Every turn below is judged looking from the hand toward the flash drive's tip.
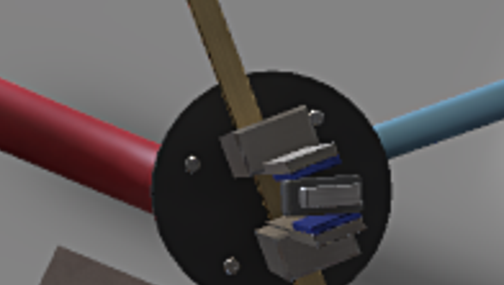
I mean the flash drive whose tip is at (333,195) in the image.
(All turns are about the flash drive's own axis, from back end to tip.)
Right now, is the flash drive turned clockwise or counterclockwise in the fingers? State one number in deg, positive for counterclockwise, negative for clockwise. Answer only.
17

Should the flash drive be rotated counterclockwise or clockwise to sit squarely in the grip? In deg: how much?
17° clockwise

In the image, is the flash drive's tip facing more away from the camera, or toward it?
toward
